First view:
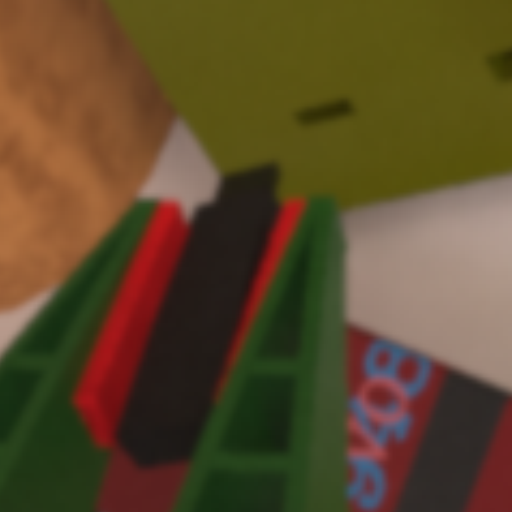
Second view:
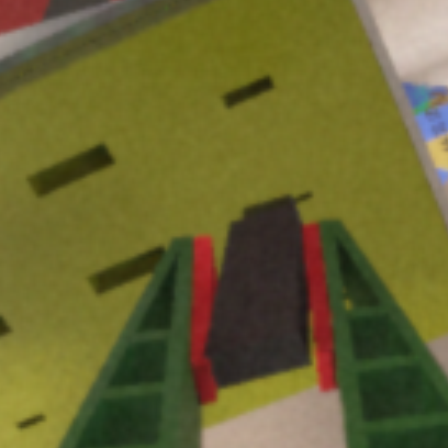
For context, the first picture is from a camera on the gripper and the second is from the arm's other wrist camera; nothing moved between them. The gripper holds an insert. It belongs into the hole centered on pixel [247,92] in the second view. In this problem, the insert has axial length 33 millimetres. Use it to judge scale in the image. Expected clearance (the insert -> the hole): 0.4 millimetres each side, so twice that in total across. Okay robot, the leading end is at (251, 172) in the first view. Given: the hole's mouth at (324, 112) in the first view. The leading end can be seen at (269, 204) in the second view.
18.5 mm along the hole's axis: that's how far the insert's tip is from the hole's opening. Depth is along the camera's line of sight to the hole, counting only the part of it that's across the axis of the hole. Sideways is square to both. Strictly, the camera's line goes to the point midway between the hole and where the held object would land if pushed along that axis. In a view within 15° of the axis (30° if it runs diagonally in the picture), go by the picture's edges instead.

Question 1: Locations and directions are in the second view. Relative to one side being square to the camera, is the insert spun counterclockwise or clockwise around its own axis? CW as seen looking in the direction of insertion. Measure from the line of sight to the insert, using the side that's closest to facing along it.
Counterclockwise
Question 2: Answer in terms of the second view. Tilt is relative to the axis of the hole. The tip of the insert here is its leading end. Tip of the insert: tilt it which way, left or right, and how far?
7° to the left
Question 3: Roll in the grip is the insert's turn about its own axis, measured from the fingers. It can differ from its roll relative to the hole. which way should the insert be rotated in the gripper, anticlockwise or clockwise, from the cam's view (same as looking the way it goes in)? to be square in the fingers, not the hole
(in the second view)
clockwise
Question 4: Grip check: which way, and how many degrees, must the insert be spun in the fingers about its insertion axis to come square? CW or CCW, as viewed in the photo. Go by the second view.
CW 13°
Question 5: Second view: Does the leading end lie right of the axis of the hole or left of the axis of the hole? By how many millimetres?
Right, 0.3 mm
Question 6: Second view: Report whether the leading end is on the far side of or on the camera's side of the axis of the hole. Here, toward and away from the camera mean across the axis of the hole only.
Far side
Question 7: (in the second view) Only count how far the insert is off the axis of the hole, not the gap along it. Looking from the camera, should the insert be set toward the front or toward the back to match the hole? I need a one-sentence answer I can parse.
It should be set toward the front.
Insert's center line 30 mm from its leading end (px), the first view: (183, 417)
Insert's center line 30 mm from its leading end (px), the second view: (258, 344)
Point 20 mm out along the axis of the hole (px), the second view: (259, 158)
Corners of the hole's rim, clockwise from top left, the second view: (219, 96), (269, 74), (275, 88), (226, 109)
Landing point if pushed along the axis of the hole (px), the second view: (258, 139)
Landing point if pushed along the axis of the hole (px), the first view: (307, 59)
